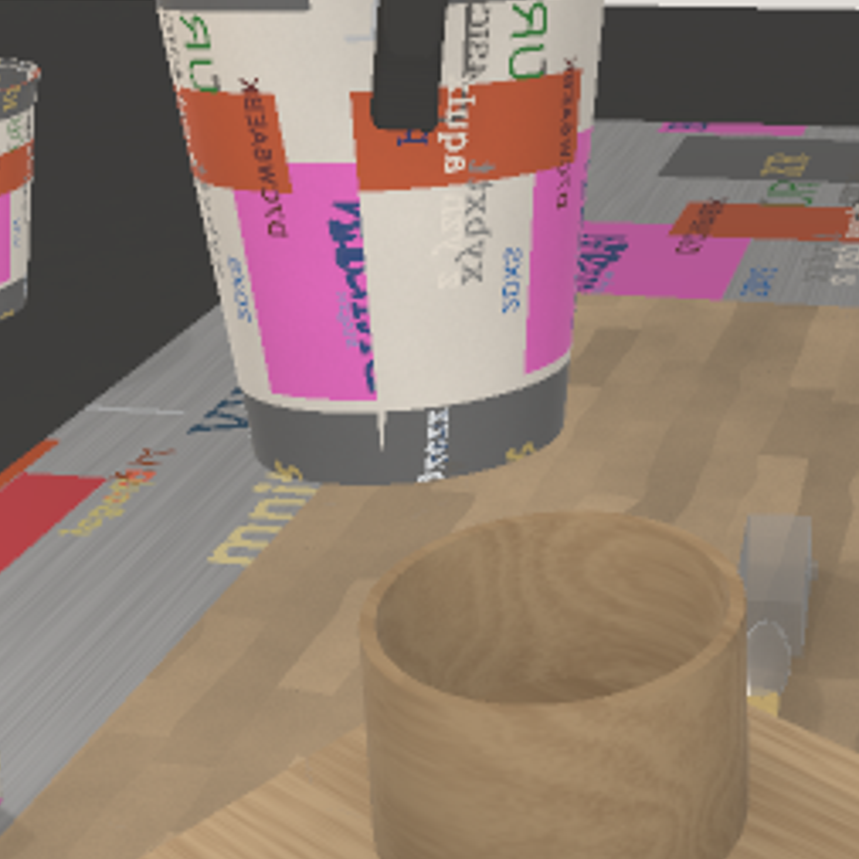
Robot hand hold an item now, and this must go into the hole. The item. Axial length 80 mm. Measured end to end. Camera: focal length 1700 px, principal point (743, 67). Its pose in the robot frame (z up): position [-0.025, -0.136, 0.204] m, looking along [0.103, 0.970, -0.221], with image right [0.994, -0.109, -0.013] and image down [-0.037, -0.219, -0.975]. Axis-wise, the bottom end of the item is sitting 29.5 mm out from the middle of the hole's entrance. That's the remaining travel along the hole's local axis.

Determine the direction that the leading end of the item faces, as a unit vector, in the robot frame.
[0.01, -0.12, -0.99]
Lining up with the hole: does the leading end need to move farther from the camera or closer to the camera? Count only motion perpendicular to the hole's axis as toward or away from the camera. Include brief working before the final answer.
Leading end at (411, 432), hole at (554, 601)
Gap along the axis ≈ 29.5 mm
Pushed straight in, it lands at (421, 601)
Its miss has a component of 13.4 px farther from the camera
Scale that way ≈ 3.21 px/mm
Offset = 13.4 / 3.21 = 4.2 mm
Answer: Closer
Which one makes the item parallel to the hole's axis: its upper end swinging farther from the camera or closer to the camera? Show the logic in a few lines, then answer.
Leading end at (411, 432)
30 mm back along its center line: (401, 246)
If it were straight, that would be at (400, 252)
The difference has a component of 7.6 px farther from the camera
At about 2.06 px/mm, that's 7.6 / 2.06 = 3.7 mm
Its upper end leans asin(3.7 / 30) = 7° that way, so its leading end points closer to the camera
Answer: Closer
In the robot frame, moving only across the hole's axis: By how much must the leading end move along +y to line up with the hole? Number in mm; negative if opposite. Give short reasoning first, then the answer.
Move right ≈ 21.1 mm, along [1.00, 0.06, 0.00]
Move farther from the camera ≈ -4.2 mm, along [-0.06, 1.00, 0.00]
y: 21.1 × 0.06 + -4.2 × 1.0 = -2.9 mm
Answer: -2.9
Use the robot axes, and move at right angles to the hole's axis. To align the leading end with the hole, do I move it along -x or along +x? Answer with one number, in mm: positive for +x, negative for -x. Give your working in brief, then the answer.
Move right ≈ 21.1 mm, along [1.00, 0.06, 0.00]
Move farther from the camera ≈ -4.2 mm, along [-0.06, 1.00, 0.00]
x: 21.1 × 1.0 + -4.2 × -0.06 = 21.4 mm
Answer: 21.4
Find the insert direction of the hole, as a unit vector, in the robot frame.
[0.00, 0.00, -1.00]
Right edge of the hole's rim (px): (727, 584)
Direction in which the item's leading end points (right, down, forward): [0.03, 0.99, 0.10]
